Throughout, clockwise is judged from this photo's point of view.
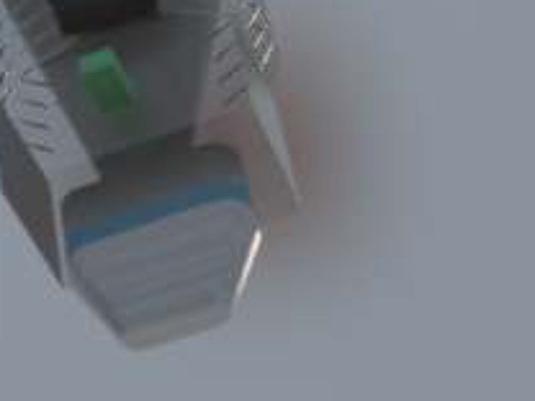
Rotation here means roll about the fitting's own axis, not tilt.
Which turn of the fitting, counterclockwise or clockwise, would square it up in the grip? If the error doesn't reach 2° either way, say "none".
clockwise
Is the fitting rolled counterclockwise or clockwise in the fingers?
counterclockwise
